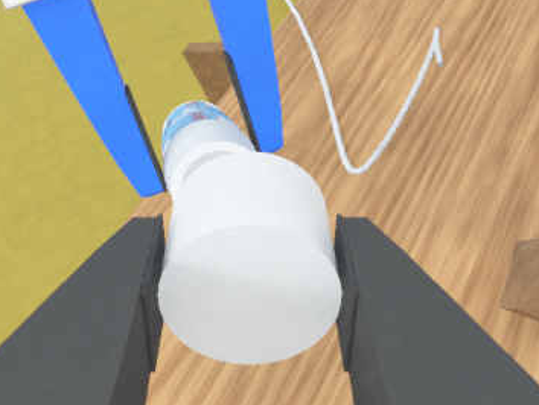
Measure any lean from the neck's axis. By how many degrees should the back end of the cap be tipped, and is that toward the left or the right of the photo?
7°, toward the right.
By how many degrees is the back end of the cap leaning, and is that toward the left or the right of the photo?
7°, toward the left.
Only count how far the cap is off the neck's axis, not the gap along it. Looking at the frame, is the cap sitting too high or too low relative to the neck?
Too high
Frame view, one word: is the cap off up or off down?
up
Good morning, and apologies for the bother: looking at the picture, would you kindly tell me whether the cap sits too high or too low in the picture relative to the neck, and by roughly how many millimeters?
Too high, by 1.8 mm
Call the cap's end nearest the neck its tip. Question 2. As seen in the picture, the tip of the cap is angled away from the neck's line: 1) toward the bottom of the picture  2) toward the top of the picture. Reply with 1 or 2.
2
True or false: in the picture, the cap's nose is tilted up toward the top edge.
True
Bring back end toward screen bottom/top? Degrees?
Toward screen top, 19°
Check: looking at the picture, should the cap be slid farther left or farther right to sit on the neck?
Farther left
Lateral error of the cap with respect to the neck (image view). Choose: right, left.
Right
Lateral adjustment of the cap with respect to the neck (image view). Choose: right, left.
Left
